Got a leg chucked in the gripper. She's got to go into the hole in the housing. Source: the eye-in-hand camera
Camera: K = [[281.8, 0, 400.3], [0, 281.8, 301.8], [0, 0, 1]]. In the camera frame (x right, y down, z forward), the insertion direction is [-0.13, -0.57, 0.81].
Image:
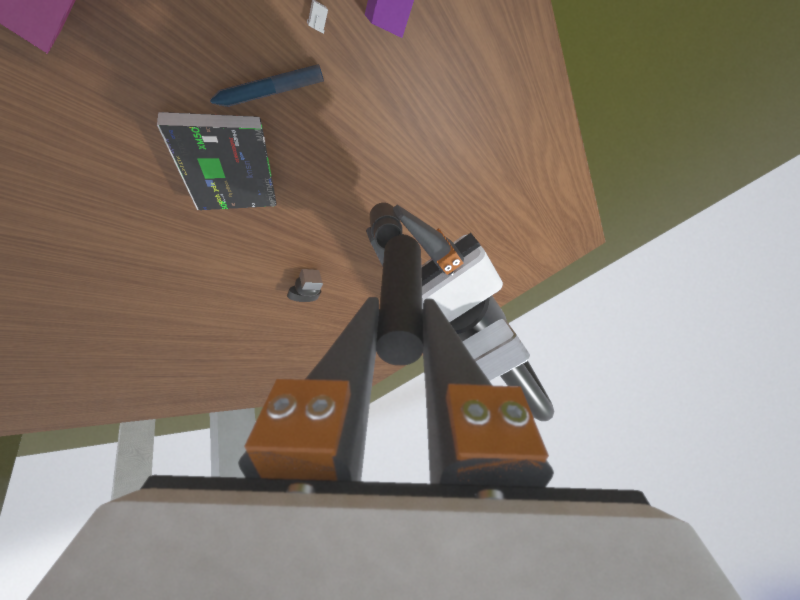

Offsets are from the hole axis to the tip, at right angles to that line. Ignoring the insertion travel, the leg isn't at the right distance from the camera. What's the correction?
Bring it closer to the camera.
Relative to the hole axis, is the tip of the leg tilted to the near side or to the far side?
Far side
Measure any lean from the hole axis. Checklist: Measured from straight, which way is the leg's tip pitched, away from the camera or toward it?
The tip is pitched 3° away from the camera.
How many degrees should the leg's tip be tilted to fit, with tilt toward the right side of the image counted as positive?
-8°
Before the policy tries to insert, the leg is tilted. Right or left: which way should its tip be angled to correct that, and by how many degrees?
Left, 8 degrees
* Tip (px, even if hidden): (402, 245)
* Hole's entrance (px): (388, 237)
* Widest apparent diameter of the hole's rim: 25 px
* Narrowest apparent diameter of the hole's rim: 23 px
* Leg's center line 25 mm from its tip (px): (402, 262)
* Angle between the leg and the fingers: 0°
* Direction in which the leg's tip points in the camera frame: [0.02, -0.57, 0.82]
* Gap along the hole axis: 11 mm
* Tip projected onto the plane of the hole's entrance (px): (400, 238)
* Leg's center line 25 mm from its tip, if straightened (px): (408, 262)
